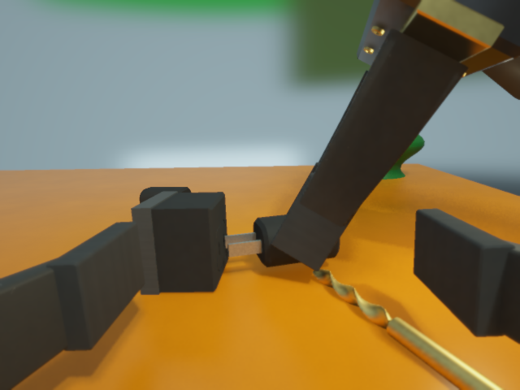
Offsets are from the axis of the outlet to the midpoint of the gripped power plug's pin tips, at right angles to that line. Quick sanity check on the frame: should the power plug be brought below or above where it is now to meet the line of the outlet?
Above
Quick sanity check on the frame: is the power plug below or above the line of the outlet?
Below
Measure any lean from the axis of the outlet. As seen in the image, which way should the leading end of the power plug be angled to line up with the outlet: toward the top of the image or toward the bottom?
top
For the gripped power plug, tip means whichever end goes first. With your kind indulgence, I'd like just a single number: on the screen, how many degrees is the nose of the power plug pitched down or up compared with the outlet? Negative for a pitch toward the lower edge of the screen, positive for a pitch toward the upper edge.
-6.3°
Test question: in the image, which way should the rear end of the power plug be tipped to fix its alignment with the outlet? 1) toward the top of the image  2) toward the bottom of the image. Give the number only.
2
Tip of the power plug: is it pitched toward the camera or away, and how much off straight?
Toward, 15.9°
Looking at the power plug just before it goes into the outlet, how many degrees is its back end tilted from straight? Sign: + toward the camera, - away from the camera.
-15.9°
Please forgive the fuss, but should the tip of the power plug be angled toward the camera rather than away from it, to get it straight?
No
